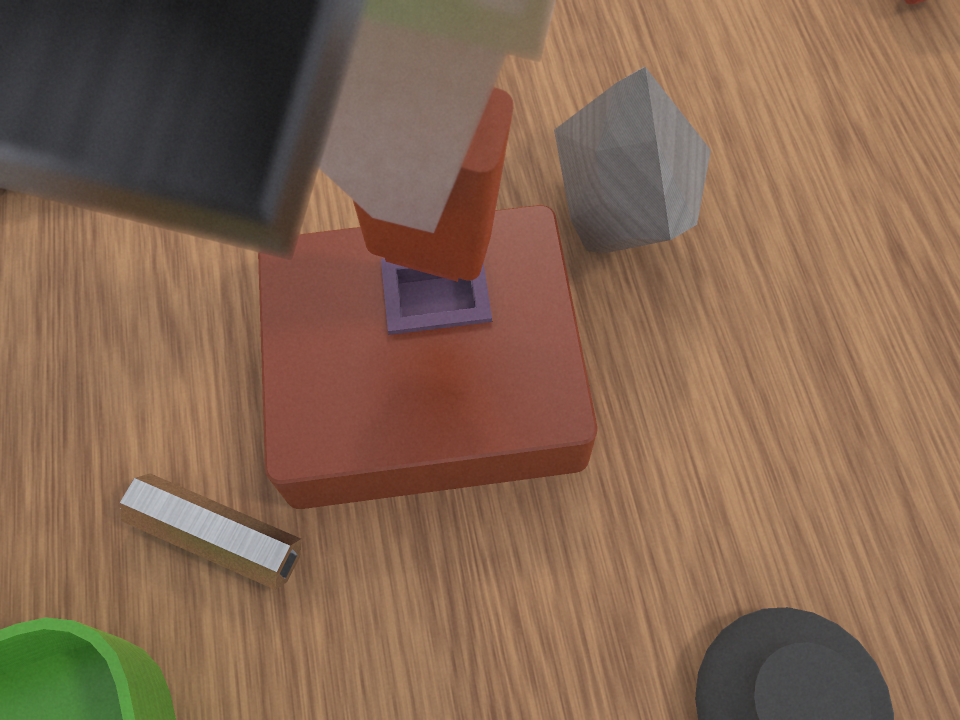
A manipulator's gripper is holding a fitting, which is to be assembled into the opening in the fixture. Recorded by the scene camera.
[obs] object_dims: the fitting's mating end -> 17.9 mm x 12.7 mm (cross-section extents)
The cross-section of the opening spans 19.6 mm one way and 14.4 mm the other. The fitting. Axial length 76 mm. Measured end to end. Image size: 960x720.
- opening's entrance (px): [435, 287]
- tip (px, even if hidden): [429, 248]
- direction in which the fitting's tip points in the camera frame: [-0.04, 0.16, 0.99]
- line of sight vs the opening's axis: 30°
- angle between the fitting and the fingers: 0°
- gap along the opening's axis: 23.3 mm
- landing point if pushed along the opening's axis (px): [435, 294]
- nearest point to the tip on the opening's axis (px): [429, 240]
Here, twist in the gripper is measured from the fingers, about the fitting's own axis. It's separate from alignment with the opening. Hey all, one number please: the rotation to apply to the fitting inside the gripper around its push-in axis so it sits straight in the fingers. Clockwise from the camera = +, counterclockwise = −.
-2°
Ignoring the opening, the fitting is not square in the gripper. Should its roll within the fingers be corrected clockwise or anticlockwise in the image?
Anticlockwise
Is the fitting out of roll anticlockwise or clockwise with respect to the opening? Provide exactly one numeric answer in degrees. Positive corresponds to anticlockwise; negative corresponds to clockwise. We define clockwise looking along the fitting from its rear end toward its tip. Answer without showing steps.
-23
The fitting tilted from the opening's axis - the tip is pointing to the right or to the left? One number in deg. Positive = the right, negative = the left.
-1
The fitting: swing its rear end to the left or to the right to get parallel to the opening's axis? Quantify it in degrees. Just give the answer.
1° left
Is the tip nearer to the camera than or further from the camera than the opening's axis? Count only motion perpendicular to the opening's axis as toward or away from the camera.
nearer
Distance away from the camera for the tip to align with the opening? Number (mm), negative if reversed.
+2.1
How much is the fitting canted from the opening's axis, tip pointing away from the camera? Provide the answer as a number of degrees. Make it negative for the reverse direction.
+16
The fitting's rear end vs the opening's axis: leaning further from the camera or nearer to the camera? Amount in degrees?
16° nearer
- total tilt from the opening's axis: 16°
